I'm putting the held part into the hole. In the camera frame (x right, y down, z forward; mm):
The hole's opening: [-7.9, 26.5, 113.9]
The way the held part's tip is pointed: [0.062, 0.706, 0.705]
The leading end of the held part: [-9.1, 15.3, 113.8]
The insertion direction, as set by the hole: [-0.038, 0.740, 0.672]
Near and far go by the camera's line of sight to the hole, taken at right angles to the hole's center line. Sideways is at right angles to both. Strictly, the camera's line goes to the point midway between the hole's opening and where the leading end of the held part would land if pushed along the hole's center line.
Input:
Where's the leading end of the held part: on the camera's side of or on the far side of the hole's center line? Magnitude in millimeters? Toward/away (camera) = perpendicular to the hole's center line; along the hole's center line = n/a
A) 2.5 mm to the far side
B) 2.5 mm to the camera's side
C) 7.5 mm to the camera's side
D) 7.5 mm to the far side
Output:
D
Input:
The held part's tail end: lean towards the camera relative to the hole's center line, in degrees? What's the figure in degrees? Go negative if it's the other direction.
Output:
2.3
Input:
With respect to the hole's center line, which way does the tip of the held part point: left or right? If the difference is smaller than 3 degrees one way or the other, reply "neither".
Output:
Right
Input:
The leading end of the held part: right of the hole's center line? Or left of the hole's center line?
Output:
Left
